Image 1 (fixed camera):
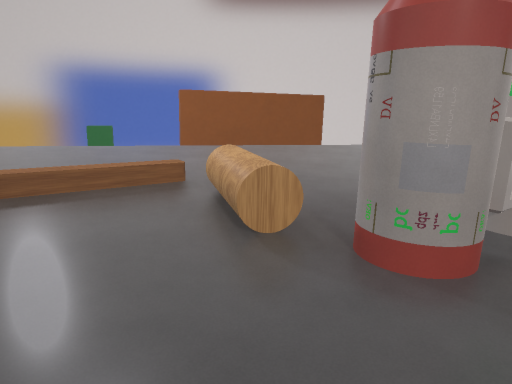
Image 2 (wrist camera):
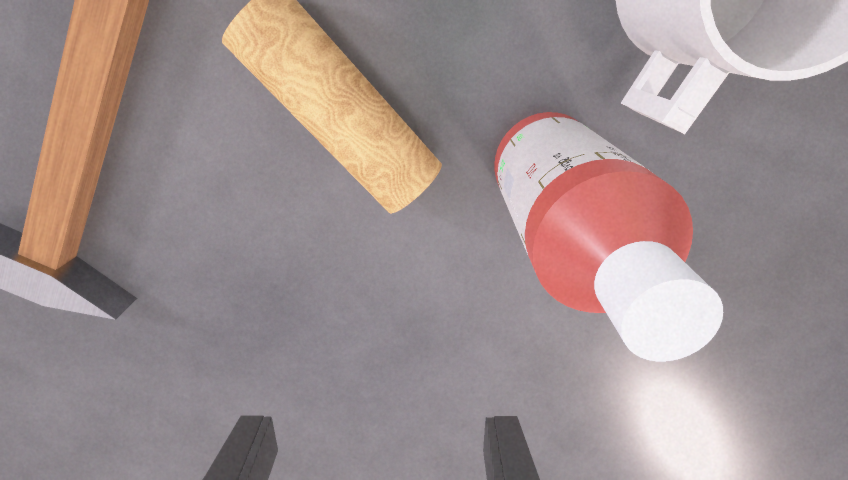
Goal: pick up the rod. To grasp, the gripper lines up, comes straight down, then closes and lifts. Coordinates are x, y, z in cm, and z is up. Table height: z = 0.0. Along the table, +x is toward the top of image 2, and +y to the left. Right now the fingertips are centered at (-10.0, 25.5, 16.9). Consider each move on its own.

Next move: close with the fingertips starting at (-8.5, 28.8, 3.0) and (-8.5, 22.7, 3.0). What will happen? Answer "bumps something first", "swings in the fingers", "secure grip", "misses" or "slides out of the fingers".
slides out of the fingers

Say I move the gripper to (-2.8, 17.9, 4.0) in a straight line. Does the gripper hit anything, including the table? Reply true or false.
true

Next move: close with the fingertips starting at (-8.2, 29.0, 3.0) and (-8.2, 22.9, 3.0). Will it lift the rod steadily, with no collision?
No

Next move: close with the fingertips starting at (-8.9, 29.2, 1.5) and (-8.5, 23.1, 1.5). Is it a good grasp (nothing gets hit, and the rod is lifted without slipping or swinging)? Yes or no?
No

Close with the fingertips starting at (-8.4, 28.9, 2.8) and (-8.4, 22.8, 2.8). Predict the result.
It slips out as the fingers close.

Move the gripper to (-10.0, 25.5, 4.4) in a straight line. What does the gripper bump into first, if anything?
Nothing
